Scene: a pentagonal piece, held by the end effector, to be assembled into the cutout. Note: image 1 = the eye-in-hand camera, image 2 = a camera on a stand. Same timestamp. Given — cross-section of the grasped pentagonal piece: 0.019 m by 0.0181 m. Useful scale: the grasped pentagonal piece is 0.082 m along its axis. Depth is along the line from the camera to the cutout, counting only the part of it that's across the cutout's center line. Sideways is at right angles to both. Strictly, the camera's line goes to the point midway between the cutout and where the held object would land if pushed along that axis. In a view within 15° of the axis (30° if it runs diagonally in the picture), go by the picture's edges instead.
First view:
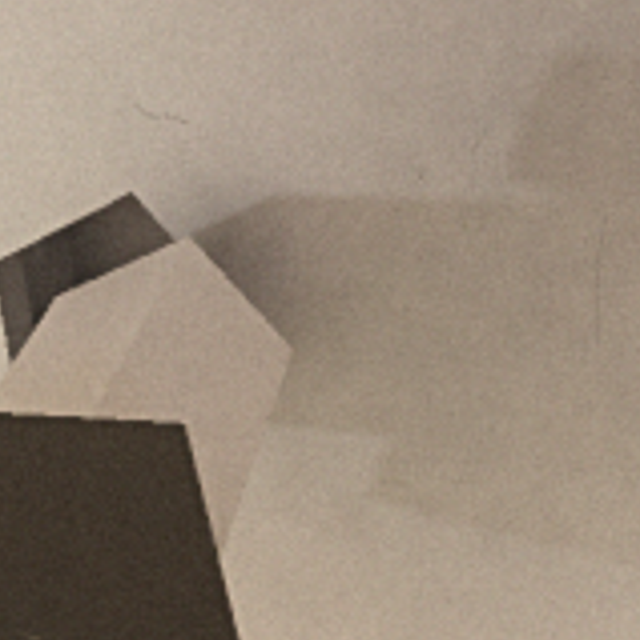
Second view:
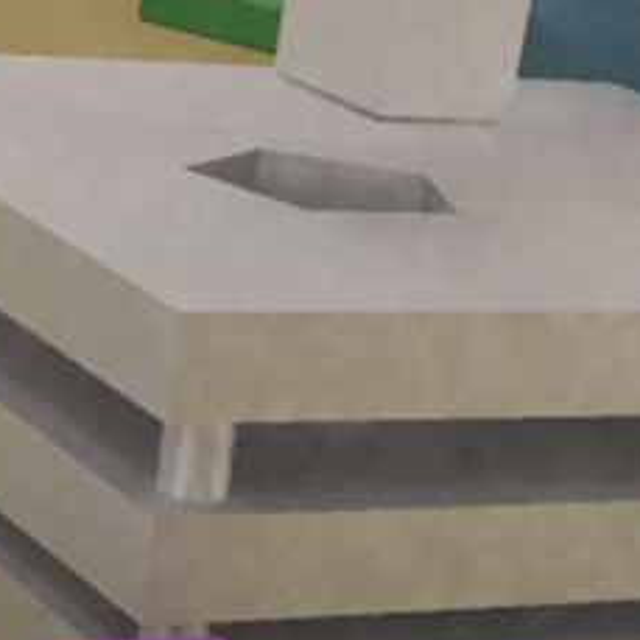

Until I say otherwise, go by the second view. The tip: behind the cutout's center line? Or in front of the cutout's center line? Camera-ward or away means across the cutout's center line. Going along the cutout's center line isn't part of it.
Behind

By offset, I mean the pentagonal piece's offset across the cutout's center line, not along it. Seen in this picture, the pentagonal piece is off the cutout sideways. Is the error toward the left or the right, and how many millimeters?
Toward the right, 4 mm

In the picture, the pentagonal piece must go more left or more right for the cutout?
More left

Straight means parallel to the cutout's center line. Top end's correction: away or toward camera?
away

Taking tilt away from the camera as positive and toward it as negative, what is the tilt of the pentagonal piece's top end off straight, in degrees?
-5°

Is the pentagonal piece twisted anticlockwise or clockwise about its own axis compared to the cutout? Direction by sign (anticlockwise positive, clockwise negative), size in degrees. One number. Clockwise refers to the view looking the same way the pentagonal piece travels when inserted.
0

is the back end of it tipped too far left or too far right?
right

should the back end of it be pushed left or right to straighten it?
left

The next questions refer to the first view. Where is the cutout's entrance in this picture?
(108, 332)

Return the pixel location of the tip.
(168, 353)

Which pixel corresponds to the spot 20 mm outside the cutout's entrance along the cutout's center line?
(44, 429)

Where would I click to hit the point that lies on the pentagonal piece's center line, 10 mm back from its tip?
(138, 414)

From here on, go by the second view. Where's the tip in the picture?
(393, 96)

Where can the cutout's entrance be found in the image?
(327, 182)

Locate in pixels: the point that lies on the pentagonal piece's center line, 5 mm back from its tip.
(404, 36)

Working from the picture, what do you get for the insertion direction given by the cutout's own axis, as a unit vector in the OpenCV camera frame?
[-0.15, 0.93, 0.33]

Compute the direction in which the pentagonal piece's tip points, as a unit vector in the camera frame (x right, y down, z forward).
[-0.19, 0.90, 0.40]

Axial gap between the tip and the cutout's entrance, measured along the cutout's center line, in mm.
7 mm

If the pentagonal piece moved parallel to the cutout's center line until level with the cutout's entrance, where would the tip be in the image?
(382, 177)

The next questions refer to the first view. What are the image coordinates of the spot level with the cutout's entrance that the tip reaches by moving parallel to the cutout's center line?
(184, 323)

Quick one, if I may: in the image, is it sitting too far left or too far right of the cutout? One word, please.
right
